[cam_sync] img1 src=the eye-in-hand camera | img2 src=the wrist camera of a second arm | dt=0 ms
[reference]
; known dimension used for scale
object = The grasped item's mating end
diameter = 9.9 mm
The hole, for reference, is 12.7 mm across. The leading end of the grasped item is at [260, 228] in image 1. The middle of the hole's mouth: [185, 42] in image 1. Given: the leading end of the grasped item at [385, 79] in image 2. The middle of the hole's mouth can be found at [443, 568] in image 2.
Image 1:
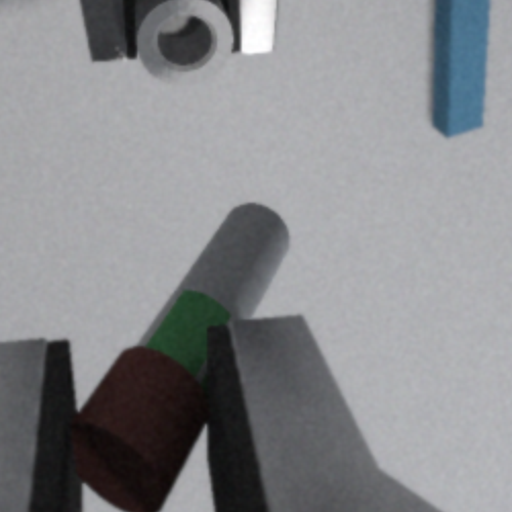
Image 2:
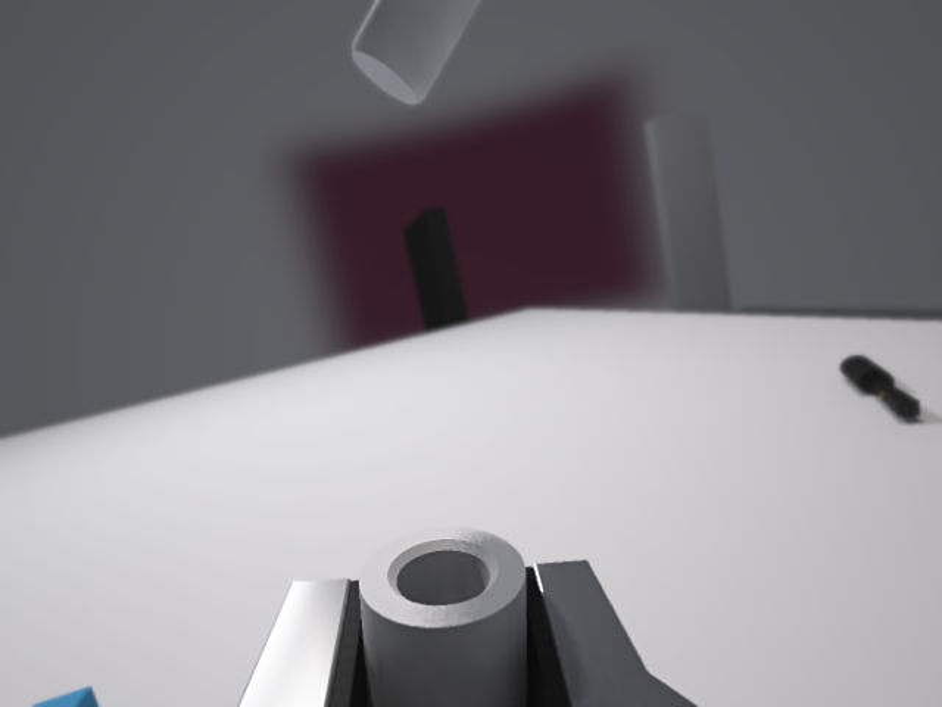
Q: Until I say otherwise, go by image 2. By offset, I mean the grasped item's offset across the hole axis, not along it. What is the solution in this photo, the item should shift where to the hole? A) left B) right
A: B
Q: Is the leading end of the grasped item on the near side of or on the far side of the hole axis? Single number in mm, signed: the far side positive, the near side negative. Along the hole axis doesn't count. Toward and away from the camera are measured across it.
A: 3
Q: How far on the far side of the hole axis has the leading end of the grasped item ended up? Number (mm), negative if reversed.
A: 3
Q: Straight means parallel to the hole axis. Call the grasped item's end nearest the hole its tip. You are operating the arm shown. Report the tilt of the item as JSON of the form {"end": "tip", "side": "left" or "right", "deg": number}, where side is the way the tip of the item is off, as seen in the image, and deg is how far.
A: {"end": "tip", "side": "left", "deg": 33.4}
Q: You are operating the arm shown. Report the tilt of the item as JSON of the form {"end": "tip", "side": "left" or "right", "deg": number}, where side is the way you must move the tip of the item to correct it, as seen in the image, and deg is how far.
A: {"end": "tip", "side": "right", "deg": 33.4}
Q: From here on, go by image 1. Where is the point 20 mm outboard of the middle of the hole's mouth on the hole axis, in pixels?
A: [195, 82]
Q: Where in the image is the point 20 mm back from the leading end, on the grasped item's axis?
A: [199, 327]
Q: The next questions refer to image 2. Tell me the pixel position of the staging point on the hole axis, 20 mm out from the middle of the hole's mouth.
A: [436, 425]
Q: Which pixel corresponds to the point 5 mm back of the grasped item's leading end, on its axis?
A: [406, 41]
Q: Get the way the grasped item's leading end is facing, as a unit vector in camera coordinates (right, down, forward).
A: [-0.52, 0.85, 0.08]
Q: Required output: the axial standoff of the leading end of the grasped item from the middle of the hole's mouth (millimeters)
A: 62
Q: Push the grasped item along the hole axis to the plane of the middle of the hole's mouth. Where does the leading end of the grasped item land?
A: [411, 559]
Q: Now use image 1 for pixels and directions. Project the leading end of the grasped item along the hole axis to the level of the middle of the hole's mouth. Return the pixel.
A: [204, 51]
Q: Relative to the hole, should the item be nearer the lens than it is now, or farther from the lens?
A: Nearer
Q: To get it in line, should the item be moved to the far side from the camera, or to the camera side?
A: To the camera side, 4 mm.
